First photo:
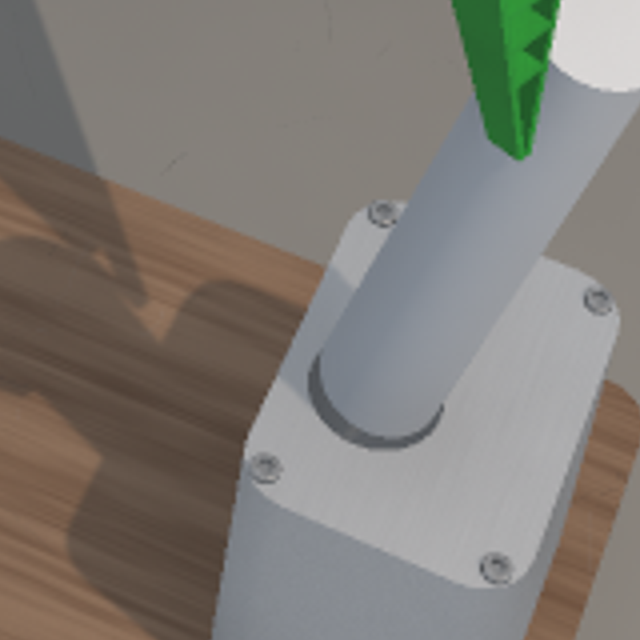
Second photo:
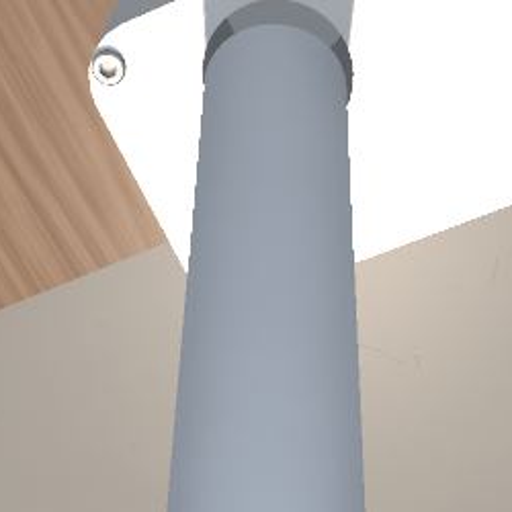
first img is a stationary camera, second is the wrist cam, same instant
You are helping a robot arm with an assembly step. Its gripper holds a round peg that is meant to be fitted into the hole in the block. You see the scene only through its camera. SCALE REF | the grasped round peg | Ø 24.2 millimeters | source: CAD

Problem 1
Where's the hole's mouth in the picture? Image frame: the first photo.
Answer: x=376, y=390
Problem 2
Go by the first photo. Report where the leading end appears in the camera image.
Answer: x=380, y=376
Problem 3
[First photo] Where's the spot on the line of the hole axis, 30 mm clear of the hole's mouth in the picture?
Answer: x=397, y=291
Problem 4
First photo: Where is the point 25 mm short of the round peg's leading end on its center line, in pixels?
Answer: x=421, y=312
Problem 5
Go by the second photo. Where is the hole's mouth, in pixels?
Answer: x=278, y=76
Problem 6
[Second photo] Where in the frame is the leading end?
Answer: x=275, y=89
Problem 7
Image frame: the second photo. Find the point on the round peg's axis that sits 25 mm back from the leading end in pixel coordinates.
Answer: x=273, y=177
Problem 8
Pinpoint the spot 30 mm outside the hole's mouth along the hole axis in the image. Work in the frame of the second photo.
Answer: x=269, y=144
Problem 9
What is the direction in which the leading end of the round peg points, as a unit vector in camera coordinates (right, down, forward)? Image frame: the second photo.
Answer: [-0.02, -0.75, 0.66]
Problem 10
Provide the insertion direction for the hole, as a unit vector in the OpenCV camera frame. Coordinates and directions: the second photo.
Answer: [0.00, -0.60, 0.80]
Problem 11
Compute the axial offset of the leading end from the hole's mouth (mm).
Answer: 5.0
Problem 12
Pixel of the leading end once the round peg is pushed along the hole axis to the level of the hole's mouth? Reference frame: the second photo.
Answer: x=276, y=79
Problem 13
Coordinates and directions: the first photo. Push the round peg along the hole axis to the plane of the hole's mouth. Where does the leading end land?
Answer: x=377, y=392
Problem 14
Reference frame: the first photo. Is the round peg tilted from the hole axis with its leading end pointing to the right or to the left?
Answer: left
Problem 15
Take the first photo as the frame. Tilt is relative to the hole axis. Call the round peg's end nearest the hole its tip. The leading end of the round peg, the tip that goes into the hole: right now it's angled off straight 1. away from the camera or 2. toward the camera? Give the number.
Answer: 1
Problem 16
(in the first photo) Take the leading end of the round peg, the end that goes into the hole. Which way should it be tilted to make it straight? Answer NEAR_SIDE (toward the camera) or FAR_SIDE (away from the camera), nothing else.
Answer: NEAR_SIDE
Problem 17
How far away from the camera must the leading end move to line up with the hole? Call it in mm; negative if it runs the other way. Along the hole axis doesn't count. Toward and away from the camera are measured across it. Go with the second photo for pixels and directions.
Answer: -0.5
